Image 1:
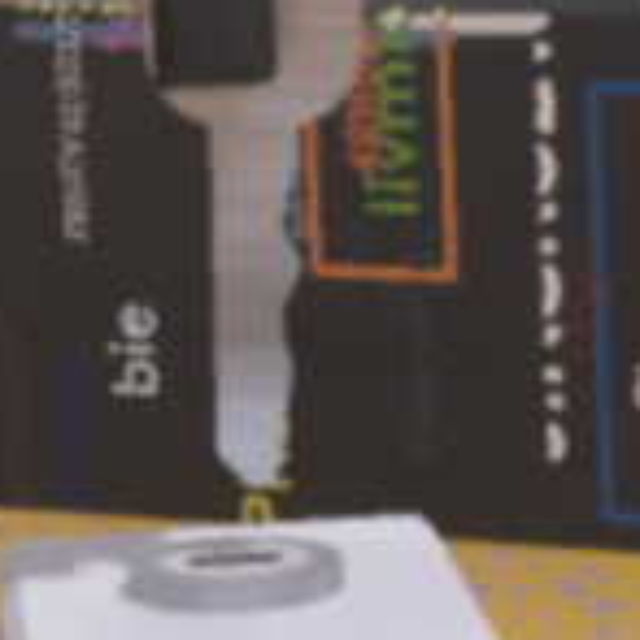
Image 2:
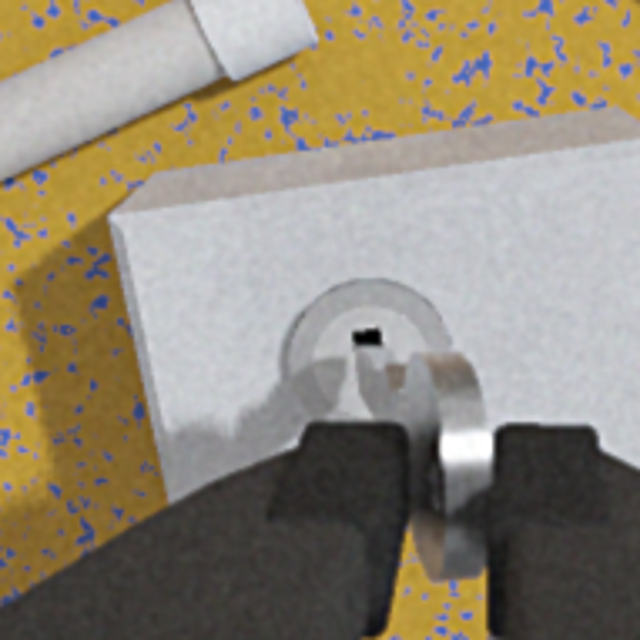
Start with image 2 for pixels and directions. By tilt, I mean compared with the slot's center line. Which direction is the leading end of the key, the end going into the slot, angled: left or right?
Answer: left
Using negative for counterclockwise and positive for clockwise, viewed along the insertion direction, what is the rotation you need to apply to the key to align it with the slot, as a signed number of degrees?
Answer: -8.2°
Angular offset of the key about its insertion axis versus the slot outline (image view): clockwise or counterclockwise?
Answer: clockwise
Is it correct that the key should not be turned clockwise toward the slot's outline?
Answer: Yes
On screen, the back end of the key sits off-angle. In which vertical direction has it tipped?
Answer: Up
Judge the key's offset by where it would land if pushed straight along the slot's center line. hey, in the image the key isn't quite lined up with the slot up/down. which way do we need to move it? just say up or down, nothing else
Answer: down
